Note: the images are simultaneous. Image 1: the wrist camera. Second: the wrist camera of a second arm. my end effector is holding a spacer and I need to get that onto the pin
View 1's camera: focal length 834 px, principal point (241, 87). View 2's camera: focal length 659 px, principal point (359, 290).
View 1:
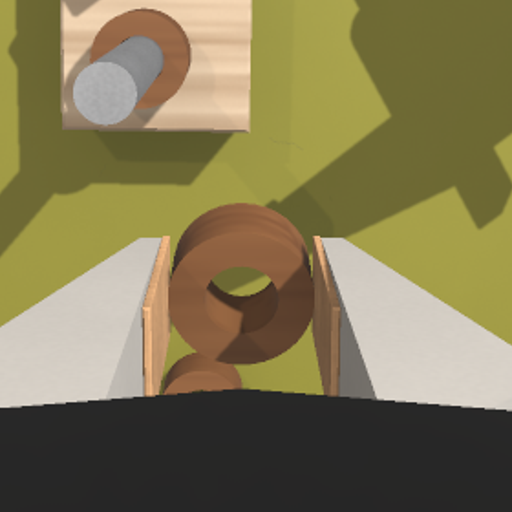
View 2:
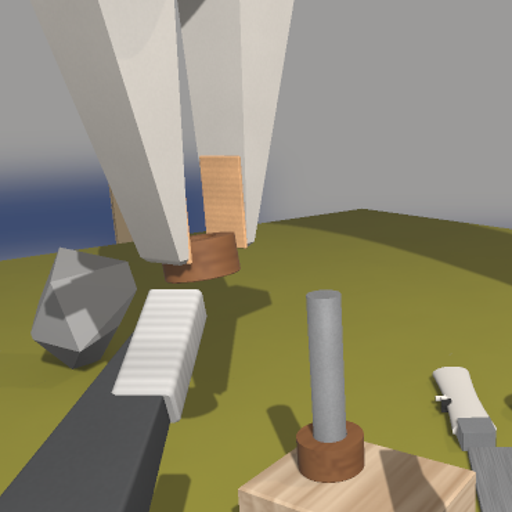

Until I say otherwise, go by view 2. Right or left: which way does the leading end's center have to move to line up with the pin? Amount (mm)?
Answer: 35 mm right

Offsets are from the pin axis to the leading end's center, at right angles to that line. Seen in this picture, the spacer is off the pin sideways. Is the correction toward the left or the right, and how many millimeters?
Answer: Toward the right, 35 mm
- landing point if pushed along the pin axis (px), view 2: (206, 302)
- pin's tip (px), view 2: (323, 294)
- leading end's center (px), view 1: (241, 265)
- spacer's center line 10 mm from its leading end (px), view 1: (241, 296)
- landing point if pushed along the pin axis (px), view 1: (241, 247)
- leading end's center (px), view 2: (203, 275)
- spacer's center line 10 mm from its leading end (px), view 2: (197, 241)
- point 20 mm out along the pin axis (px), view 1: (81, 115)
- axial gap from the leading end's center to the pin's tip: 8 mm
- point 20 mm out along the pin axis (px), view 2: (320, 228)
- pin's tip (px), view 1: (104, 93)

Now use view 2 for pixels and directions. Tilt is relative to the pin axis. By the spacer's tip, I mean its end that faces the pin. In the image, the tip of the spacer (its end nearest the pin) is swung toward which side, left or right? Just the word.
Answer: right

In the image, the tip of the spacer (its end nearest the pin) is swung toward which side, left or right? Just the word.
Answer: right
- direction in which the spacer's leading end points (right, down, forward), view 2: [0.13, 0.97, 0.19]

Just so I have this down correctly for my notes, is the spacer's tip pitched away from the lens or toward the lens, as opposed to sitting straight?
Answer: Toward
